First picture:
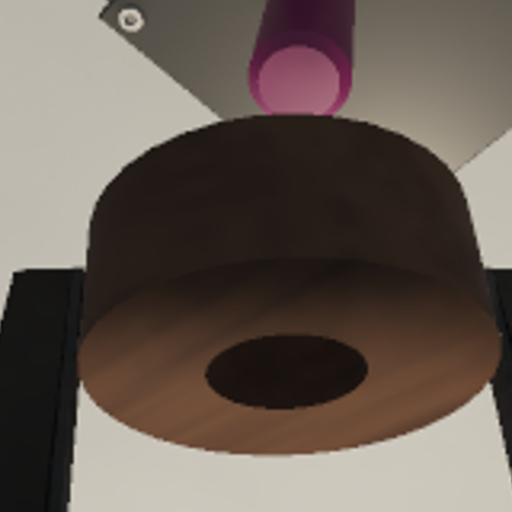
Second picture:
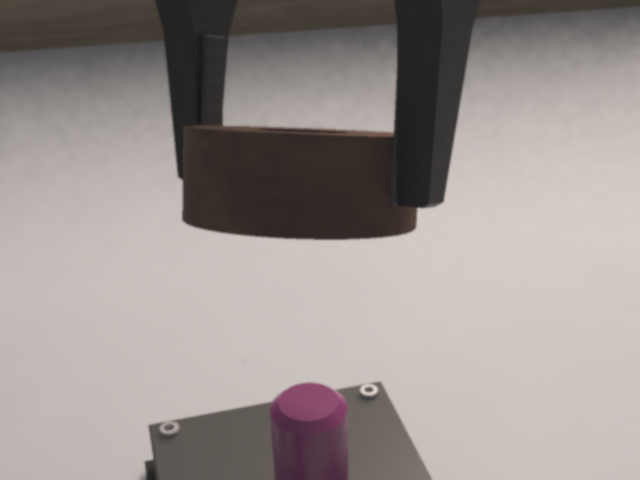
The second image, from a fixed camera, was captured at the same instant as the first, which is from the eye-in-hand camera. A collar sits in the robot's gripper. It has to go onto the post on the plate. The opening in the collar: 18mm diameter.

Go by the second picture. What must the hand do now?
Swing the collar's tail end 4° left and 21° closer to the camera, pivoting on its leading end. Then slide it straight on.
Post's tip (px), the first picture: (298, 84)
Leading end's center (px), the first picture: (276, 240)
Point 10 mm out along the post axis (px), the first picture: (294, 111)
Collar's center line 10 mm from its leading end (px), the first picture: (281, 310)
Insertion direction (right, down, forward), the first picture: [0.16, -0.53, 0.83]
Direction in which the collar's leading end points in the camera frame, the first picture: [0.00, -0.78, 0.62]
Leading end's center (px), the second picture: (299, 222)
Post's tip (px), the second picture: (308, 401)
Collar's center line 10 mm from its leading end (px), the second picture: (301, 172)
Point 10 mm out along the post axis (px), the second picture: (306, 364)
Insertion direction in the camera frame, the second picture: [0.03, 0.87, 0.49]
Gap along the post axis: 44.9 mm
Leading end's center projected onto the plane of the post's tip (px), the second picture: (307, 401)
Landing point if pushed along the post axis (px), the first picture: (300, 83)

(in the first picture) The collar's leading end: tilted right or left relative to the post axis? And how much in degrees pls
10° left

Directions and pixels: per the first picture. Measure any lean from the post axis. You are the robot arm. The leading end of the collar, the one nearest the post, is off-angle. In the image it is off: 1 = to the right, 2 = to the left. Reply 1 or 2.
2
